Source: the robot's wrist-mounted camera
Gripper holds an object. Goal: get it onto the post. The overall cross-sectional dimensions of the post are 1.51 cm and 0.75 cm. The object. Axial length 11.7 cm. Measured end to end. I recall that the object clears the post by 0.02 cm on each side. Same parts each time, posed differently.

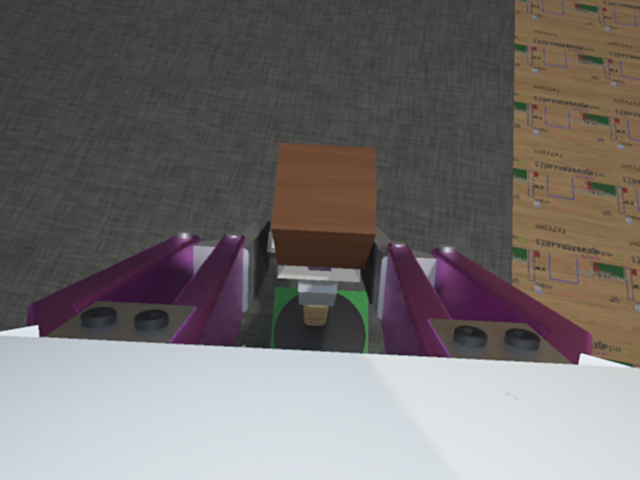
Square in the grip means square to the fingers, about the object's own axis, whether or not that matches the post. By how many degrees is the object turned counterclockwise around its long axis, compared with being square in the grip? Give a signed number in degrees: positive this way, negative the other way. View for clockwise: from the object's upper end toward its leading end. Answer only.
0
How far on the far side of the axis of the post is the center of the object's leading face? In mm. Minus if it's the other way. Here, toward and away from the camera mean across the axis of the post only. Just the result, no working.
0.0
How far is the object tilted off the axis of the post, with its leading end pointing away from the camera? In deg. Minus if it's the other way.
0
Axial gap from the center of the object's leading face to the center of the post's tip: 9.3 mm

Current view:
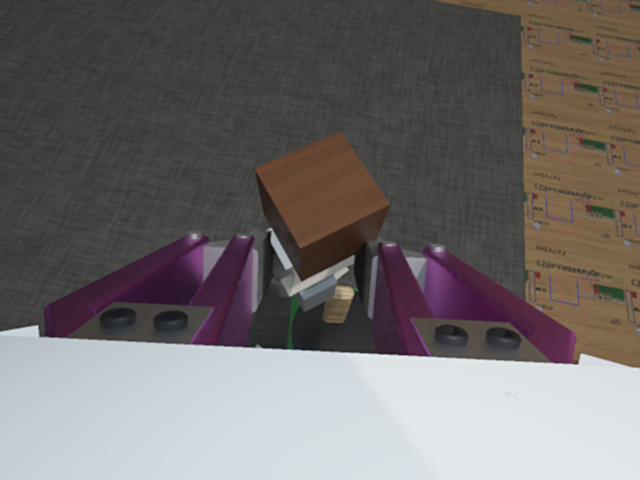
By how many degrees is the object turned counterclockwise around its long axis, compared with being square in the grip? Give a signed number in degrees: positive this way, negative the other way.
31
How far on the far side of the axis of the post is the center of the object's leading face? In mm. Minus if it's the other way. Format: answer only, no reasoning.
-5.6
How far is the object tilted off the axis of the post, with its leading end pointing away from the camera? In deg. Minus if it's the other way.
3
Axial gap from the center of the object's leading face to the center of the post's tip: 0.8 mm

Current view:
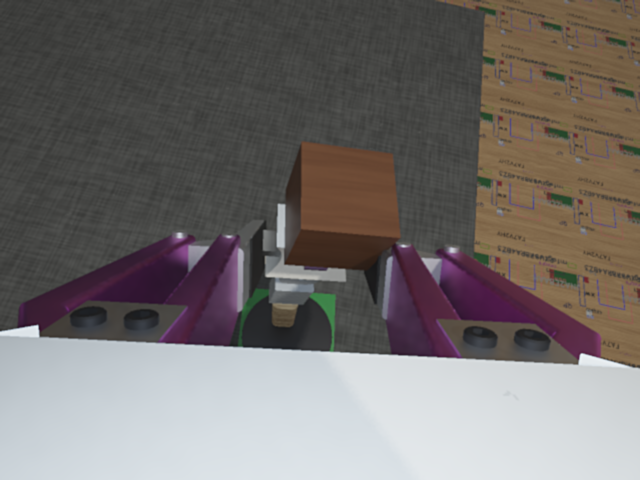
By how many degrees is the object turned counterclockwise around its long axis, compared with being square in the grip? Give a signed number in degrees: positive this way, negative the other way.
3
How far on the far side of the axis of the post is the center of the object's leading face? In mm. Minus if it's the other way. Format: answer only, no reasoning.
0.0
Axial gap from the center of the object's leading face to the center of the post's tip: 17.2 mm

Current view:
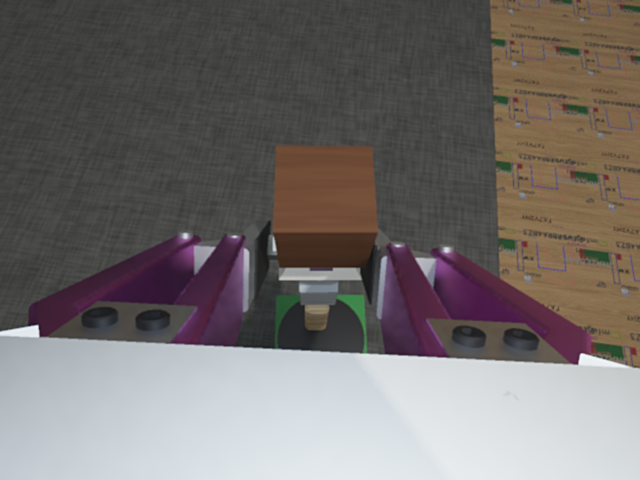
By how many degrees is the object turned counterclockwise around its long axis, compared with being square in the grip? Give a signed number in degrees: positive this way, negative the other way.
3
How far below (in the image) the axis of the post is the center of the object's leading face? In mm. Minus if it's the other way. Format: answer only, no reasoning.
-0.1
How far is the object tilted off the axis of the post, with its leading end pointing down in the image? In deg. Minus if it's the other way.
0
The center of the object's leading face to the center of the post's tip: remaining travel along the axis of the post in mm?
Can't tell exactly when looking along the axis: about 8 to 35 mm. A look from the side would settle it.

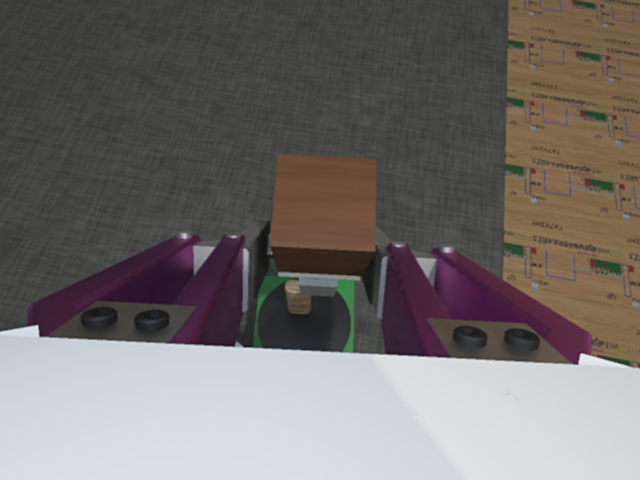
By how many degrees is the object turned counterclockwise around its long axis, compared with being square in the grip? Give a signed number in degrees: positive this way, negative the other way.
0
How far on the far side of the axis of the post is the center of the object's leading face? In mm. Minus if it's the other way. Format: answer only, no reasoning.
-0.4
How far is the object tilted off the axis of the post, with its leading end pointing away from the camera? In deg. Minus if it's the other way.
5
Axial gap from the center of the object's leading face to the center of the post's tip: 2.0 mm

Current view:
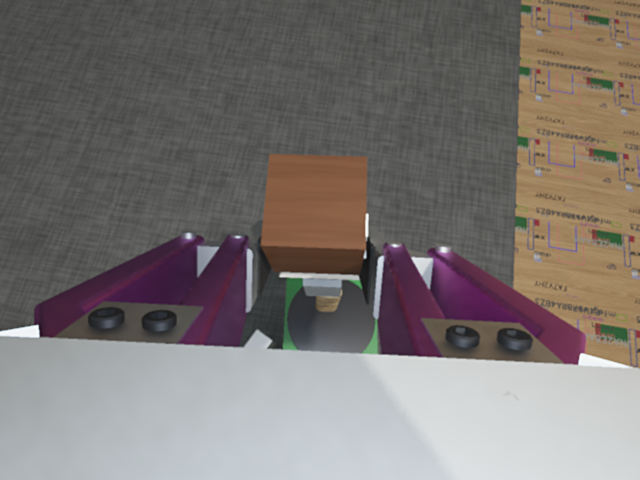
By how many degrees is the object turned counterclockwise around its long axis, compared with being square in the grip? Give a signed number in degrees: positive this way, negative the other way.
0
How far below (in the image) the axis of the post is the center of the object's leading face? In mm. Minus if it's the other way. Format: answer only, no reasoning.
0.9
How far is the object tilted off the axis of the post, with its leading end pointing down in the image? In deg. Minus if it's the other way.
0
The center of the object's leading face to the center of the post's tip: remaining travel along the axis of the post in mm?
Can't tell exactly when looking along the axis: about 0 to 25 mm. A look from the side would settle it.

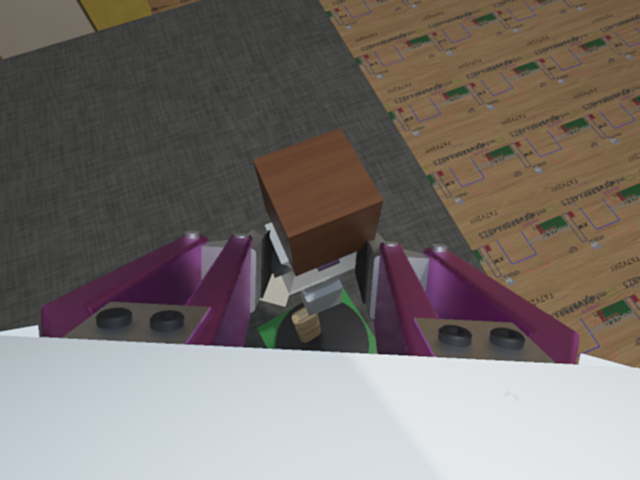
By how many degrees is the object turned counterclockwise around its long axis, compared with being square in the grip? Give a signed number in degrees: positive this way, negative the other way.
26
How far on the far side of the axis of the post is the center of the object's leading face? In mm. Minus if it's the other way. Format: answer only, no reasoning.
3.0
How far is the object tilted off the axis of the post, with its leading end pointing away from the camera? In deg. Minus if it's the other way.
-1
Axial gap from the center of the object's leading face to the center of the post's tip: 7.7 mm

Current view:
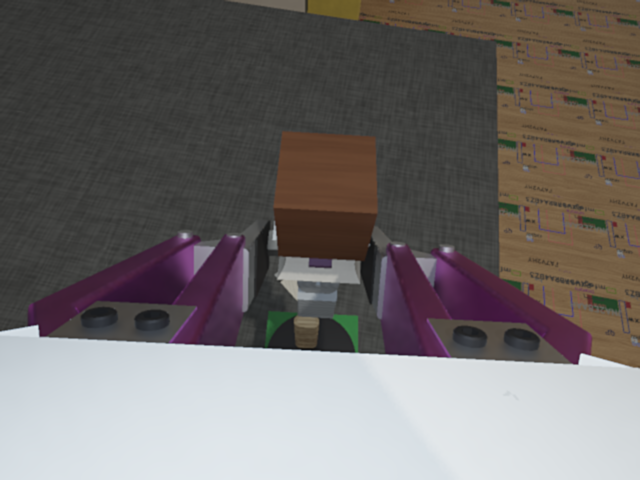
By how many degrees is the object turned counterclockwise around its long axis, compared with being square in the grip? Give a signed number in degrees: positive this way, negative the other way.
0
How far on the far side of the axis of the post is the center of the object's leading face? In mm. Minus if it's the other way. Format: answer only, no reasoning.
-0.7
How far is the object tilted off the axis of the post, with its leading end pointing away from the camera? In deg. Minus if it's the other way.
-1
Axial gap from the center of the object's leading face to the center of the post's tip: 25.3 mm
